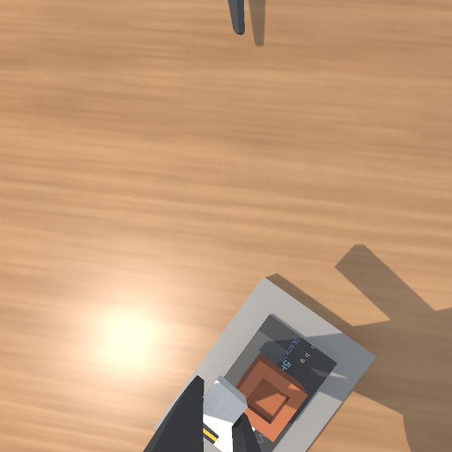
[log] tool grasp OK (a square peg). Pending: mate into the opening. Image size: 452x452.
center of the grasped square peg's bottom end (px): (222, 397)
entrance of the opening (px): (266, 401)
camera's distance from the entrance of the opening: 16.5 cm
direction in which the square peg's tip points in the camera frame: [0.07, 0.15, 0.99]
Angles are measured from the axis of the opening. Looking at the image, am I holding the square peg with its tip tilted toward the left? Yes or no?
Yes
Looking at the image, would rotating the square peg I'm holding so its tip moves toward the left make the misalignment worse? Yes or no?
Yes
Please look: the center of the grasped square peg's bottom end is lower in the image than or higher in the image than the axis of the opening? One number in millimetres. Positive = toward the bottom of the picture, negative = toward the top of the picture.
-3.2
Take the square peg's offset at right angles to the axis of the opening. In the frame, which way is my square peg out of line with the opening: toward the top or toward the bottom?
top
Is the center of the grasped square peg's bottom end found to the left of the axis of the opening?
yes
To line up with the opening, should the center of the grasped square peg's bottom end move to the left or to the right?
right
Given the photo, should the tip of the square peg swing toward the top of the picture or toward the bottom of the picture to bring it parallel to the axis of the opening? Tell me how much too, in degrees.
up, 7°
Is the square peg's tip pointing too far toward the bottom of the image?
Yes
